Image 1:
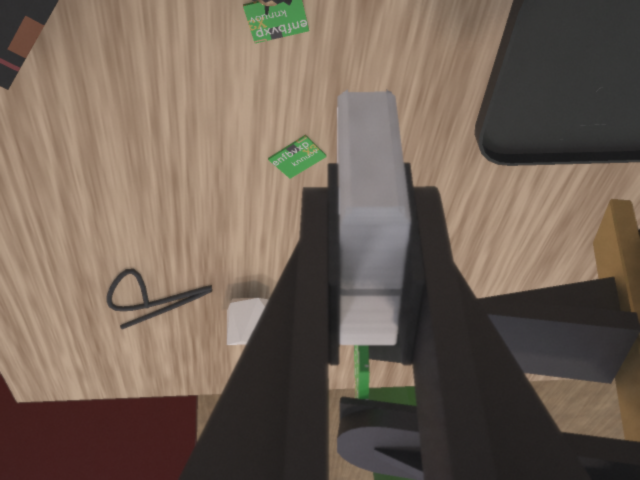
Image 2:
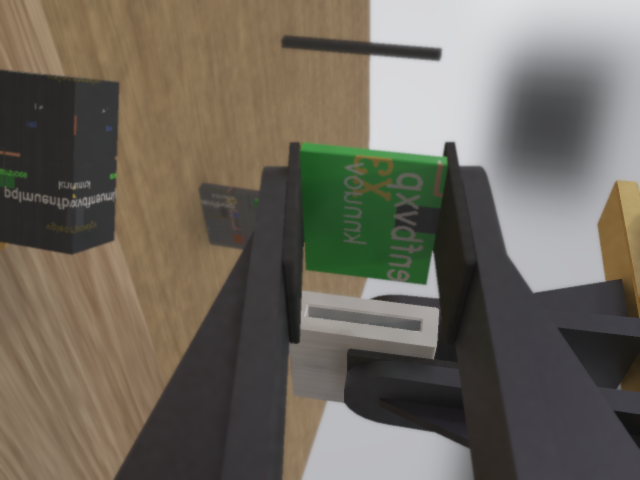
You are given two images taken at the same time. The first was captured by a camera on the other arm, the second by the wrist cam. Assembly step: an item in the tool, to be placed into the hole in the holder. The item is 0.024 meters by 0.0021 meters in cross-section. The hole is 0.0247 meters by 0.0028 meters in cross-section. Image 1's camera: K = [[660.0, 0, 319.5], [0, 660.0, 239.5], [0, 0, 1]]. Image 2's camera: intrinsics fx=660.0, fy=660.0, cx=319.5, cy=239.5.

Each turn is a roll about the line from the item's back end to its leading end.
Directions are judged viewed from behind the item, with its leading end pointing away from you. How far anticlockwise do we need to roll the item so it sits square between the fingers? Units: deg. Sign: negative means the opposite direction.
9
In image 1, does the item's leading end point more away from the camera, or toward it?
toward
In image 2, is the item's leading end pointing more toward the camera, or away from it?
away
